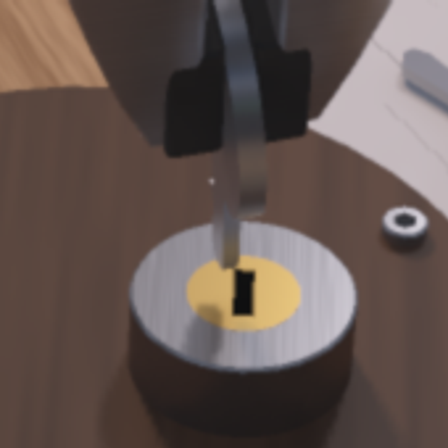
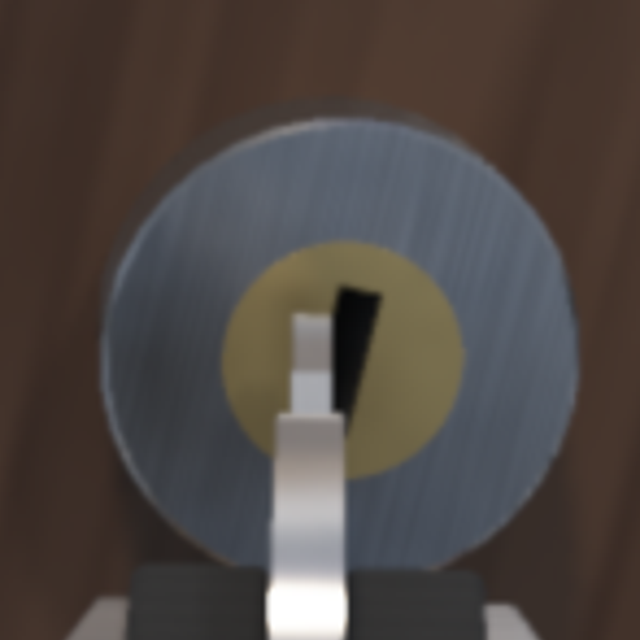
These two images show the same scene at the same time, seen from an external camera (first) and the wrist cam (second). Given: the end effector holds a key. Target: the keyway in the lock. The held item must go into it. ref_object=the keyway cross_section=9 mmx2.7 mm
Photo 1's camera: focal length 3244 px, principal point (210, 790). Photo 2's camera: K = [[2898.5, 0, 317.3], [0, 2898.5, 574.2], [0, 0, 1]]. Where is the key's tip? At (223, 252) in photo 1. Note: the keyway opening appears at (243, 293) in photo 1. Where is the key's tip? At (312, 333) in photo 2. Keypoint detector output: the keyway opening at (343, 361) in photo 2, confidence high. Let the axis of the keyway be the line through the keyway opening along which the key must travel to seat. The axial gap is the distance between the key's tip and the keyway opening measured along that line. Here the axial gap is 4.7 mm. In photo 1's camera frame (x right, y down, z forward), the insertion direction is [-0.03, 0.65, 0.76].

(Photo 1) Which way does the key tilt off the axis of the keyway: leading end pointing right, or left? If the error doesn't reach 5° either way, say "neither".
neither
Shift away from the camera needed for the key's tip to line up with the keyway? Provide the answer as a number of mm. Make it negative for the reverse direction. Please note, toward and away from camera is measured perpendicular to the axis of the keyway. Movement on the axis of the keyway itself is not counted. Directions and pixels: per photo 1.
-2.0
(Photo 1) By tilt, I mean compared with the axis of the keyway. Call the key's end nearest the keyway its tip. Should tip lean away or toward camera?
toward
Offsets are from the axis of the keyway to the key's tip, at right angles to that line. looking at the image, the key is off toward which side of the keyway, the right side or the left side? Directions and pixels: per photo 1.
the left side
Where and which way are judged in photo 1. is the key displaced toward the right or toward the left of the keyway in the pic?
toward the left
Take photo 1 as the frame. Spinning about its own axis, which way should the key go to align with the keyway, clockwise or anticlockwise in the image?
It should go clockwise.
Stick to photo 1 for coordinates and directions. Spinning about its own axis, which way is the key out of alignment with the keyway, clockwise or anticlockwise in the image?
It's out anticlockwise.
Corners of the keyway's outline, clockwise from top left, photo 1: (233, 269), (255, 270), (253, 317), (231, 316)
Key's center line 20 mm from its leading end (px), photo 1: (226, 165)
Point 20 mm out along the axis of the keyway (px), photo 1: (250, 165)
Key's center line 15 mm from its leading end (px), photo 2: (309, 477)
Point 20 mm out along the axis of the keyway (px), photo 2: (378, 438)
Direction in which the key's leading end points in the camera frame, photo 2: [0.01, -0.58, 0.82]
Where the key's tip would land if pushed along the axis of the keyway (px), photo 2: (306, 318)
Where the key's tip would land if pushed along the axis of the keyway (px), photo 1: (221, 281)
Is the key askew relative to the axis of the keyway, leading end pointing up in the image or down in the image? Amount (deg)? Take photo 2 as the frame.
19° up
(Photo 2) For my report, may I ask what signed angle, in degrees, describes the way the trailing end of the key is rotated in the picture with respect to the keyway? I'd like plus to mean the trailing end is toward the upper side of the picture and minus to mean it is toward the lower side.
-19°
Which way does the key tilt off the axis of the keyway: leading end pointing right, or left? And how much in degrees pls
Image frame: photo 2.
5° right
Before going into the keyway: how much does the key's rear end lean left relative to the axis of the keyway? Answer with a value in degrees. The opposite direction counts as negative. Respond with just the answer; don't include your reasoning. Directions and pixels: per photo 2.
5
